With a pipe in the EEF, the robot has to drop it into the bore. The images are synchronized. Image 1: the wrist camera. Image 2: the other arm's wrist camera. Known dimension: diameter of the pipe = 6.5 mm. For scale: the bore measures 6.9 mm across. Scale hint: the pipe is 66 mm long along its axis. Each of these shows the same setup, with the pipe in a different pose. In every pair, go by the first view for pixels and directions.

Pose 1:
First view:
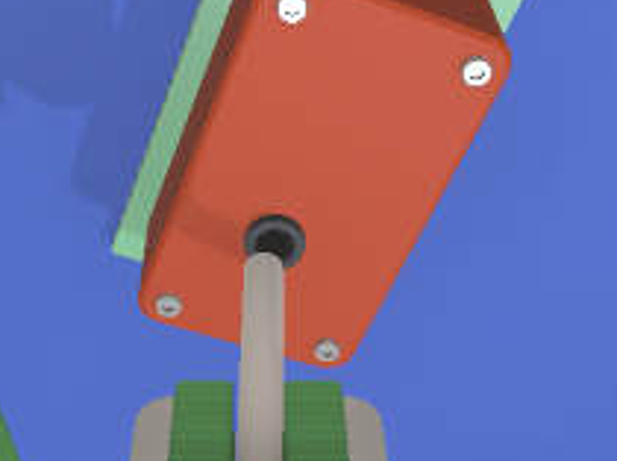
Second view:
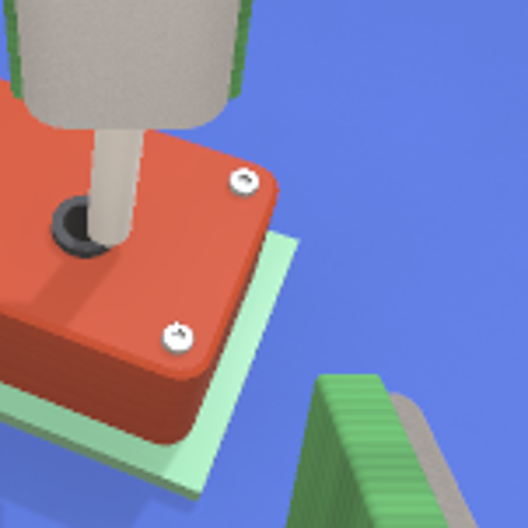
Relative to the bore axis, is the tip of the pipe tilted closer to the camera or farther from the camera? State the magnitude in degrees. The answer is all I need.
0.2 deg farther
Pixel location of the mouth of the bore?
(274, 246)

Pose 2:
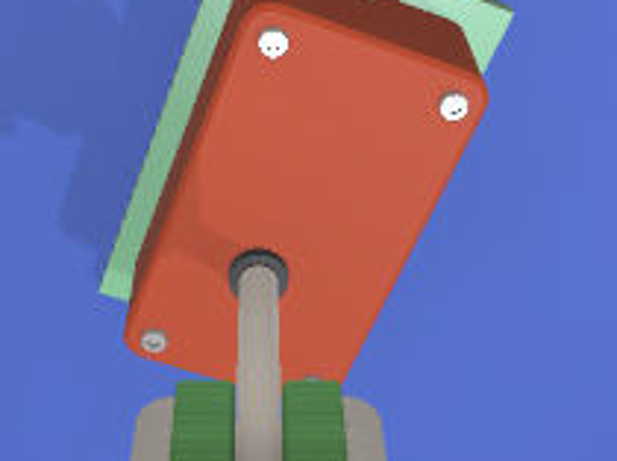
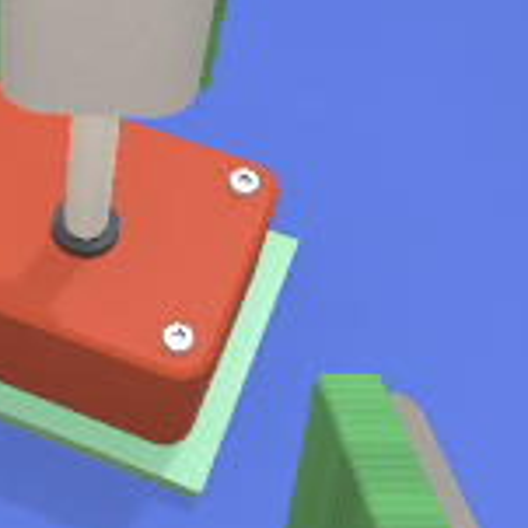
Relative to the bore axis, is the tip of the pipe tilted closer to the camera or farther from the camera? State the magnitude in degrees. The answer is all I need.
0.0 deg
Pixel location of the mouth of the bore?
(258, 280)

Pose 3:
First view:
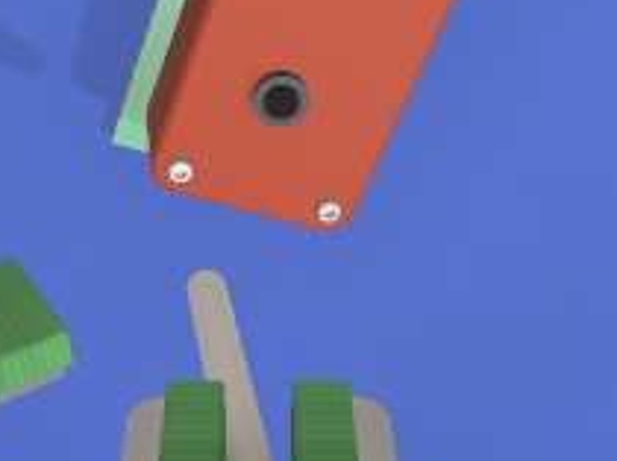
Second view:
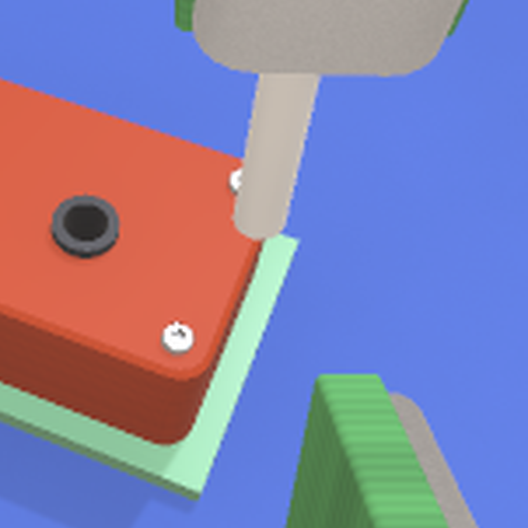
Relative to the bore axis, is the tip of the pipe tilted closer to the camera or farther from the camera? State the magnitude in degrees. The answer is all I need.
1.3 deg farther
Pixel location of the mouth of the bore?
(281, 102)

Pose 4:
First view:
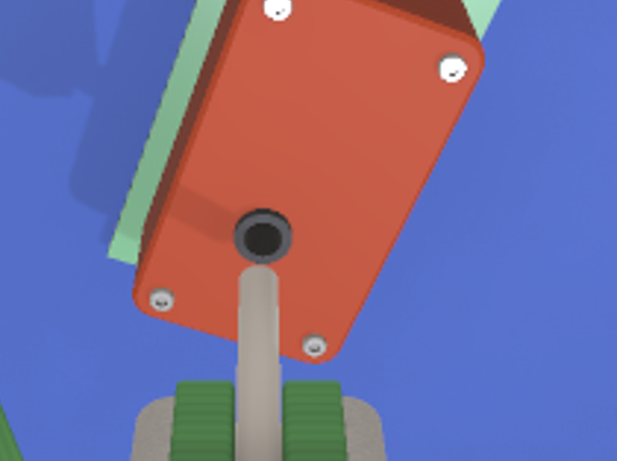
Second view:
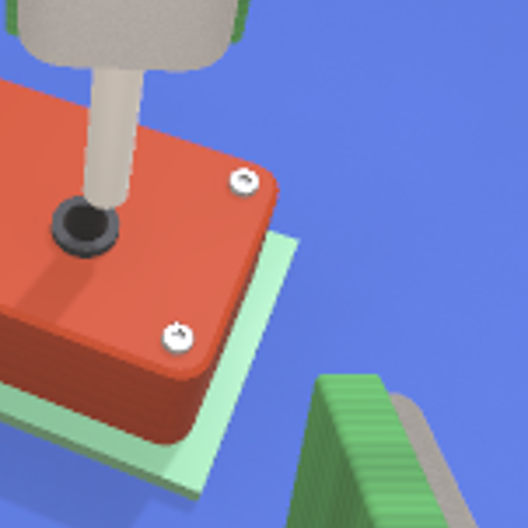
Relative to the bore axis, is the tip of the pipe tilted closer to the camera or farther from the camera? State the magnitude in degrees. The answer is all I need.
0.0 deg
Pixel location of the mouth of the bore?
(263, 239)
